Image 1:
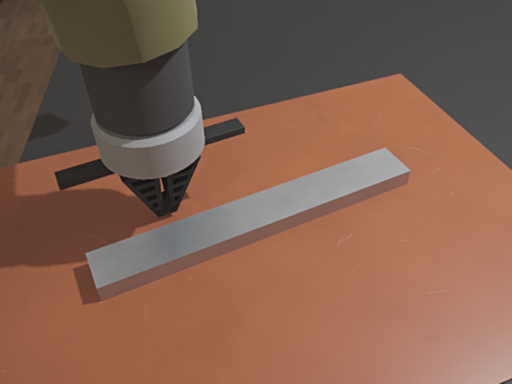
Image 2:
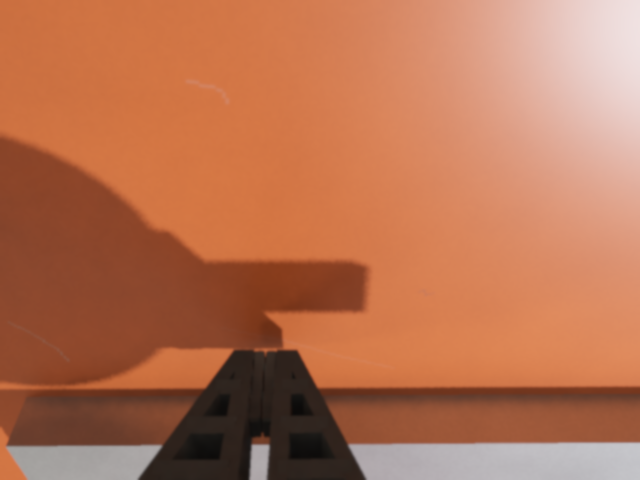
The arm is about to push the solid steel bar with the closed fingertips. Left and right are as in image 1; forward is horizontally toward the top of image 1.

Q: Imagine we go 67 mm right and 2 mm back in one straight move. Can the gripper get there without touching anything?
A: No.
